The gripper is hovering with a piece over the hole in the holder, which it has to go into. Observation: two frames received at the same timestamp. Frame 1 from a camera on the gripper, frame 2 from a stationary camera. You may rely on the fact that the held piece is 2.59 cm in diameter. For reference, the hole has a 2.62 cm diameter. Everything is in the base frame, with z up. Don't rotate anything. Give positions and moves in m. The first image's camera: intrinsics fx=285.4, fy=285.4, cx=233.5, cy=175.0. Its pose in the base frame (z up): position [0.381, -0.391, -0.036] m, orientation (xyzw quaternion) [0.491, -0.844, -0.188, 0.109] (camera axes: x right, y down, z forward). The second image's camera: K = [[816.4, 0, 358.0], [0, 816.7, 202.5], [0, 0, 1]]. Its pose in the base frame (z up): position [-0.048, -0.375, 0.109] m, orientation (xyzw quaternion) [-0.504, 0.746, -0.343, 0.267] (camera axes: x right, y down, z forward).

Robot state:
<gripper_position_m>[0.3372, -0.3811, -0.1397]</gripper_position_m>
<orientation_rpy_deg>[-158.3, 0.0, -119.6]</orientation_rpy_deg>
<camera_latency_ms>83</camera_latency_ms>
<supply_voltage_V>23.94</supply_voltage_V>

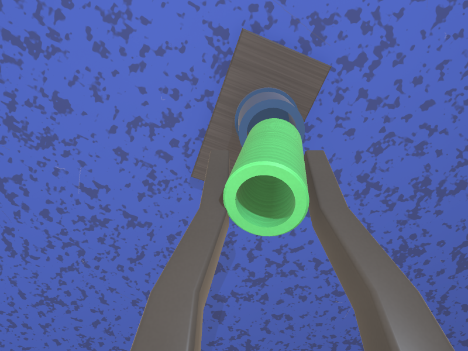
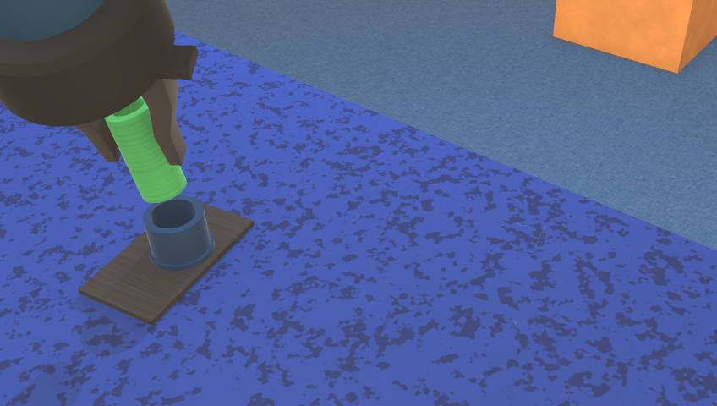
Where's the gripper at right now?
[0.3372, -0.3811, -0.1397]

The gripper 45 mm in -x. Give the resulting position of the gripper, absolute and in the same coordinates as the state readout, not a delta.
[0.2922, -0.3811, -0.1397]

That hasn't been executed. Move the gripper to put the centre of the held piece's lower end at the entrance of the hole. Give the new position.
[0.3372, -0.3825, -0.1582]
